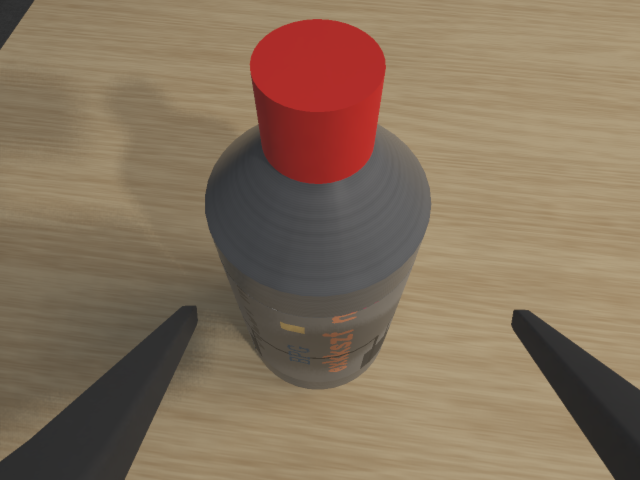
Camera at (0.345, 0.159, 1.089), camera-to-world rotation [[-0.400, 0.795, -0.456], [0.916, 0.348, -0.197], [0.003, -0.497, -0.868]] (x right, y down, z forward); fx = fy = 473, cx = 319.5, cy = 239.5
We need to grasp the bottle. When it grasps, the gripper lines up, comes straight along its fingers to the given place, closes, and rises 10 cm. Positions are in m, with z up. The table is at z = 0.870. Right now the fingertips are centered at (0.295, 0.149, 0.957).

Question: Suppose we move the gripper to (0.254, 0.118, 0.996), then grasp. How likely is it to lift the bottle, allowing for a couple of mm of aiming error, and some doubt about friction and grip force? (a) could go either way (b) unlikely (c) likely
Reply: c

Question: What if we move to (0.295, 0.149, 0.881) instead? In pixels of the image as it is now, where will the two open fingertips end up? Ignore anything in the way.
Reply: (235, 376) and (450, 379)

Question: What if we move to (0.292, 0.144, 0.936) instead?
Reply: (202, 324) and (477, 327)

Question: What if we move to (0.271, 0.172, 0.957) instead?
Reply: (302, 276) and (603, 280)

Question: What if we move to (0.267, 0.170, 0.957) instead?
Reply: (300, 262) and (597, 266)
